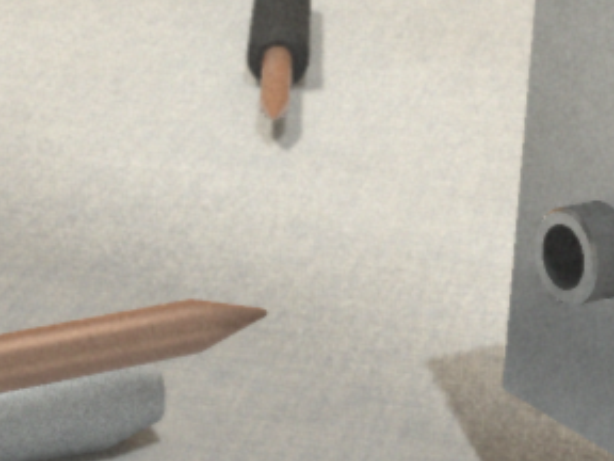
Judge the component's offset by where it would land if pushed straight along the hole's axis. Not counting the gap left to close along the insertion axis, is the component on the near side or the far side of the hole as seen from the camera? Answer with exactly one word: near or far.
far
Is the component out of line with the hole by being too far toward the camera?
No
